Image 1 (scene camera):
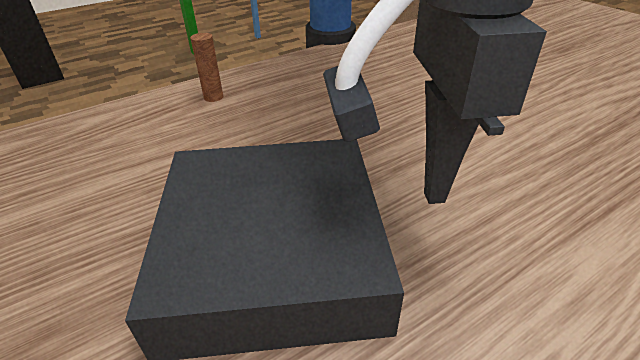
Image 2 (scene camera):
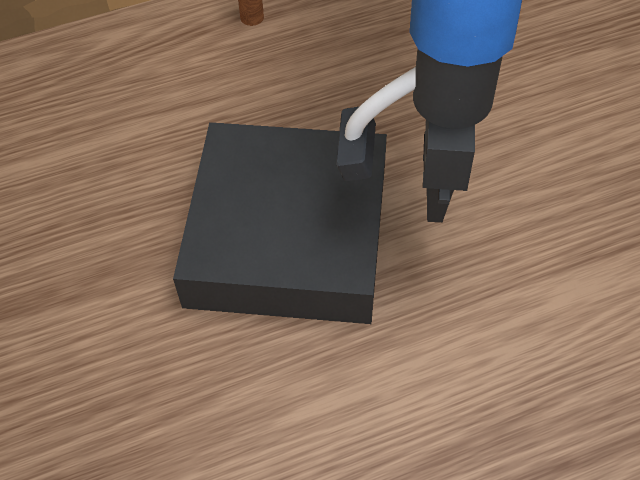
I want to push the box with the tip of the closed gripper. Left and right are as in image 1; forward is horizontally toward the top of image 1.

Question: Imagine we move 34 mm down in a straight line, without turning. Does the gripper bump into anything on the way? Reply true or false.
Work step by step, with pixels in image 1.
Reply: Path of the gripper's tip: (434, 199) to (428, 228)
Height above the table: 45 mm to 11 mm
Nothing is in the way.
Answer: false
